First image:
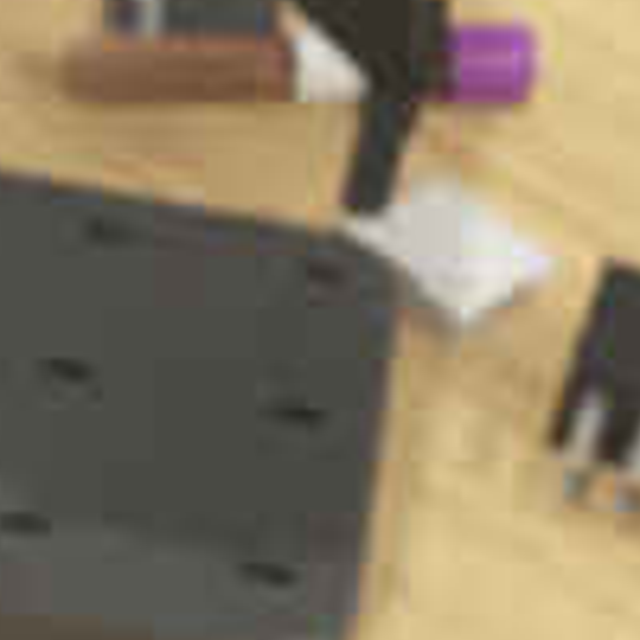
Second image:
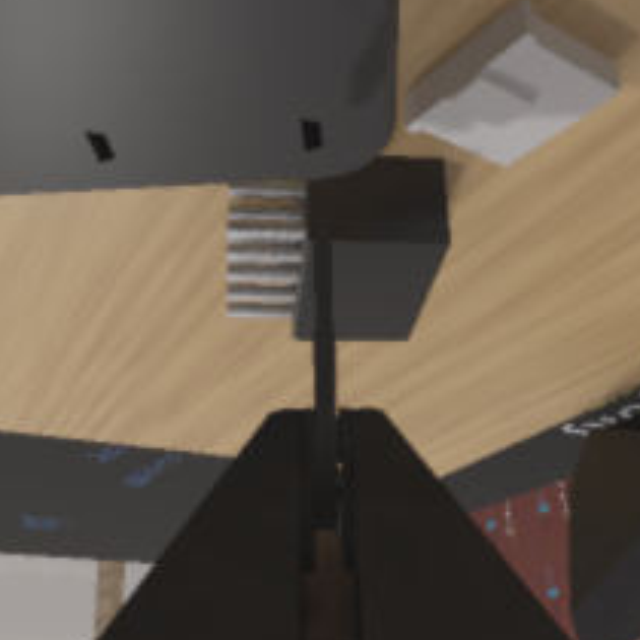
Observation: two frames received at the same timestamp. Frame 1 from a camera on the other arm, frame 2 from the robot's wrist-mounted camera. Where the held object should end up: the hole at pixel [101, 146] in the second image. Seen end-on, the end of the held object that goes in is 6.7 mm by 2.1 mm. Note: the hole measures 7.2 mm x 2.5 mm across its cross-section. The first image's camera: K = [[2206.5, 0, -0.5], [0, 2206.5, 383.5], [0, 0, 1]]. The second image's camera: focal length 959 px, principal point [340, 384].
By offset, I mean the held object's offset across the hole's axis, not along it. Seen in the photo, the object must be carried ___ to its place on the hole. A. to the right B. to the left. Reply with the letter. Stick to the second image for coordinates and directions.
B
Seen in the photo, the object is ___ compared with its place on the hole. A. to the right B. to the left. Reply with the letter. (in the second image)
A
